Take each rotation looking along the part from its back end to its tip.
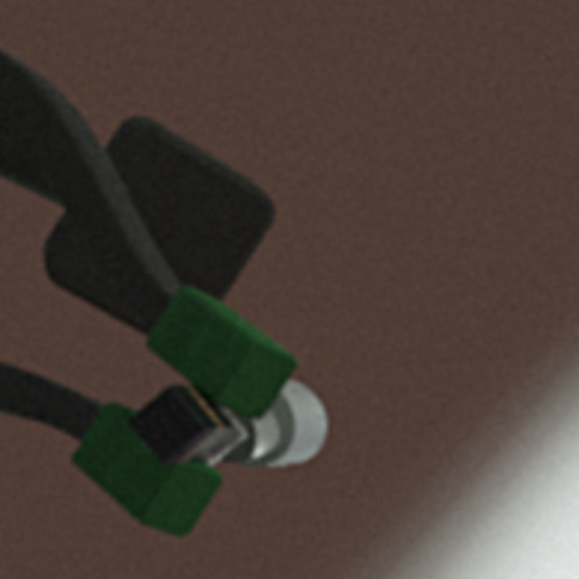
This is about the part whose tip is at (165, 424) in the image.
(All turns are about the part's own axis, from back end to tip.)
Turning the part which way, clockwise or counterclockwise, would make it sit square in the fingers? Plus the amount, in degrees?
18 degrees clockwise

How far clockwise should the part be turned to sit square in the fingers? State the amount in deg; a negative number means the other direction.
18
